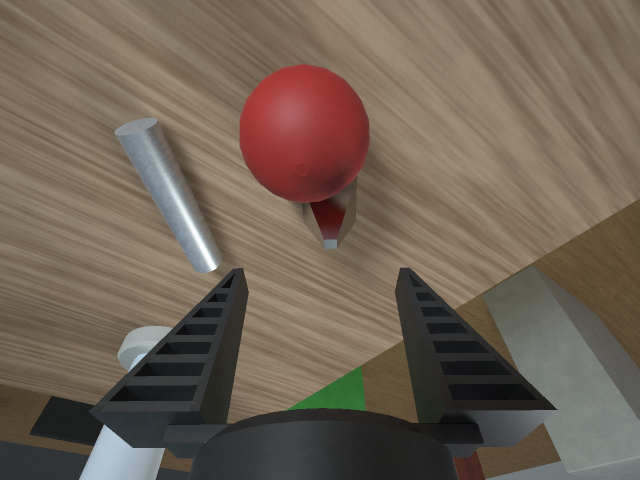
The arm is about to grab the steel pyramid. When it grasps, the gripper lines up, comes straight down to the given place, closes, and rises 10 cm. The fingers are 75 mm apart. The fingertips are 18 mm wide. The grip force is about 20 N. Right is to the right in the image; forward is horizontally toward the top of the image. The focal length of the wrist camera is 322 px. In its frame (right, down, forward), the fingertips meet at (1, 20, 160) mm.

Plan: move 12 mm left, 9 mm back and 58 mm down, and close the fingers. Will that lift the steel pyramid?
Yes.
